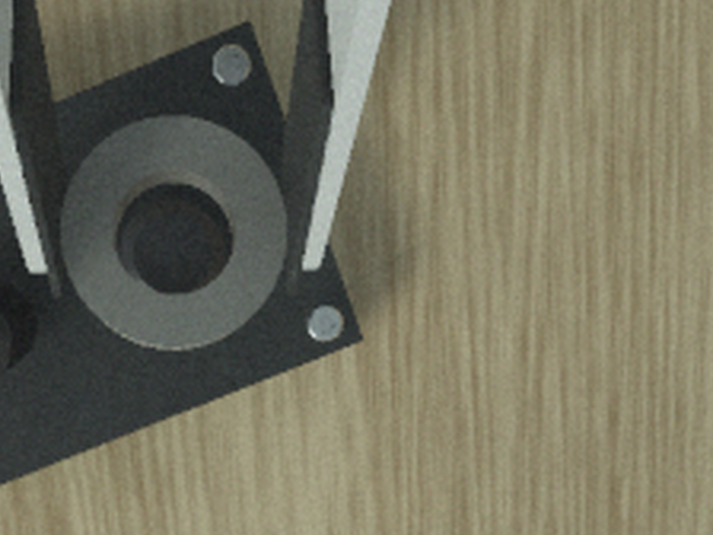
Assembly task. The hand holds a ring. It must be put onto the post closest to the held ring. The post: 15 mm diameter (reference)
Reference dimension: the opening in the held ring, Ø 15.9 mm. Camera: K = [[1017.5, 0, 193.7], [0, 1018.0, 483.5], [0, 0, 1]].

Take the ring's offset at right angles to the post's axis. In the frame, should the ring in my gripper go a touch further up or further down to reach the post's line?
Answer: down

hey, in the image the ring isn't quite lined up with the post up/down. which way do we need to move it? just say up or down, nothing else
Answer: down

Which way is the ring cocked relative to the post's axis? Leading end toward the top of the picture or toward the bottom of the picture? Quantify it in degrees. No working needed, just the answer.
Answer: down, 9°

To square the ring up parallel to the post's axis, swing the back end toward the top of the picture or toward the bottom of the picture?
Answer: down

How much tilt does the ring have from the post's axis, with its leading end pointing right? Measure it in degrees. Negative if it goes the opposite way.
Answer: 0

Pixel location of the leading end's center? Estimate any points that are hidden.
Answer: [174, 241]

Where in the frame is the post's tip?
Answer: [172, 254]

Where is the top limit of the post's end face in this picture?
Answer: [172, 214]

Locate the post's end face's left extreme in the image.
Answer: [133, 254]

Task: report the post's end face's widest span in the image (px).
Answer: 80 px

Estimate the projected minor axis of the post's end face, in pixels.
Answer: 78 px

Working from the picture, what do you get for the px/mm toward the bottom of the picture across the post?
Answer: 7.3

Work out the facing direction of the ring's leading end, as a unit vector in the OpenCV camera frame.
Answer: [-0.02, -0.09, 1.00]

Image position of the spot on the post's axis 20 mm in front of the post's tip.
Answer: [172, 257]

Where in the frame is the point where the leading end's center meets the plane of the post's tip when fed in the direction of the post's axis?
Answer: [174, 241]
